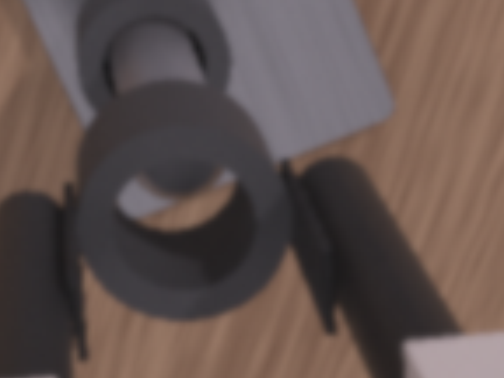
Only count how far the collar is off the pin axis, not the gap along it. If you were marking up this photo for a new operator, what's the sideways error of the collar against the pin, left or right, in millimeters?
Left, 1.6 mm
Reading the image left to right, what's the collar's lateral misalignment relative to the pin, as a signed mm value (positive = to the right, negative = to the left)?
-1.6 mm
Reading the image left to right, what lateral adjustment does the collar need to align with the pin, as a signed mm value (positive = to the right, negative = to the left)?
+1.6 mm
